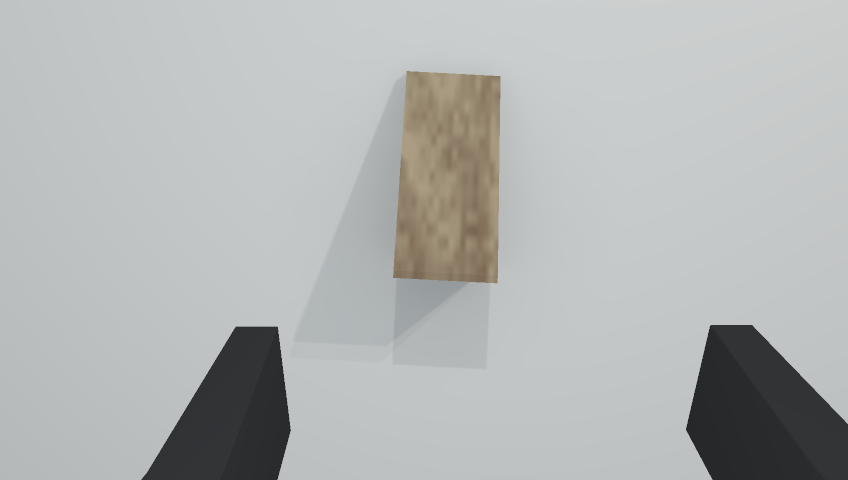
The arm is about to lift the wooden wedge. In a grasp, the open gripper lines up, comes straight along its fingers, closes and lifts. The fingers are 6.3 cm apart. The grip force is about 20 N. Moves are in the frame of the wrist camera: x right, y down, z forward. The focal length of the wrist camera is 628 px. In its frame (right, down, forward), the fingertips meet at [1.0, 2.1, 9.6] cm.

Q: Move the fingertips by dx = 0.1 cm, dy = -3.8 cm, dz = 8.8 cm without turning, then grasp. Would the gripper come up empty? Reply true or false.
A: false
